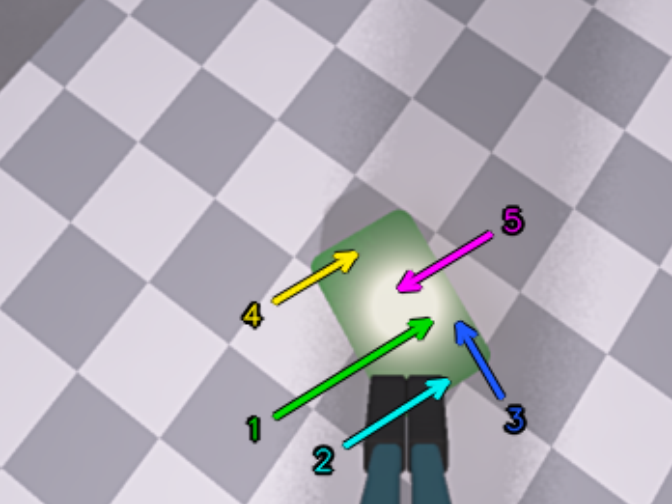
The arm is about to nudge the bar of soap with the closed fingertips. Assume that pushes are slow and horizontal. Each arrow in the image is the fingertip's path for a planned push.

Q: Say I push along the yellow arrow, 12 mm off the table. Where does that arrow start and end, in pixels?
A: From [275, 301] to [353, 254]

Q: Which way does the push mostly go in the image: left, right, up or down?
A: right

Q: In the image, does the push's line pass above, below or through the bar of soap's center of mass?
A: Above it

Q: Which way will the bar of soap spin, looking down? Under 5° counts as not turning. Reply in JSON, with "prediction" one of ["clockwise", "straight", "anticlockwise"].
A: {"prediction": "clockwise"}
